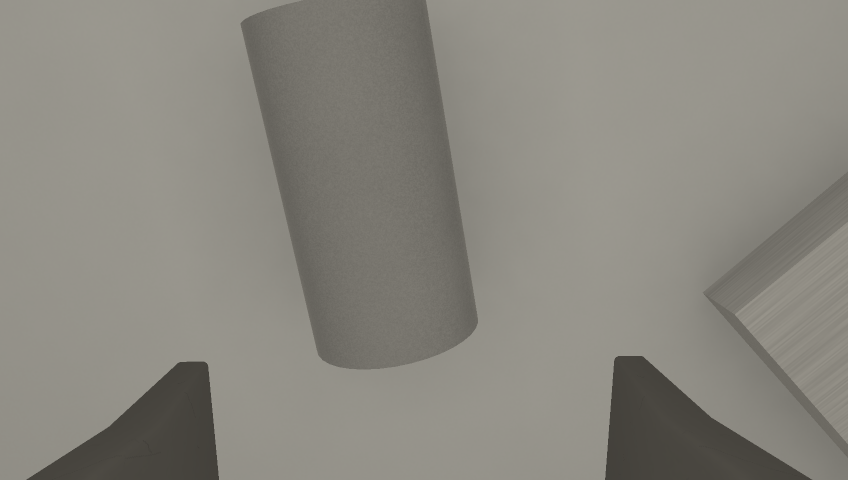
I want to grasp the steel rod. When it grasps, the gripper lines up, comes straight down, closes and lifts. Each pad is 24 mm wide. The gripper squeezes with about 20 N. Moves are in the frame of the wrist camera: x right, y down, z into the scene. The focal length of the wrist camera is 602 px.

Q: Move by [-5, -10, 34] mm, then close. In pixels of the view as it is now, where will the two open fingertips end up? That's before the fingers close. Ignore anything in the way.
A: [245, 334] and [539, 331]

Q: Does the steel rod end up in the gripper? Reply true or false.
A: false

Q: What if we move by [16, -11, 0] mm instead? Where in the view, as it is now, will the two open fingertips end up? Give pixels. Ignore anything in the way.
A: [315, 360] and [708, 355]

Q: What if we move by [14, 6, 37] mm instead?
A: [333, 406] and [619, 402]

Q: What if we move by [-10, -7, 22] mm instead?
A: [201, 361] and [523, 356]

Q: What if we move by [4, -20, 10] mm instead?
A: [256, 300] and [613, 296]

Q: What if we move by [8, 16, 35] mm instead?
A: [304, 454] and [594, 449]

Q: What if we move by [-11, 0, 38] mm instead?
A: [223, 376] and [507, 372]
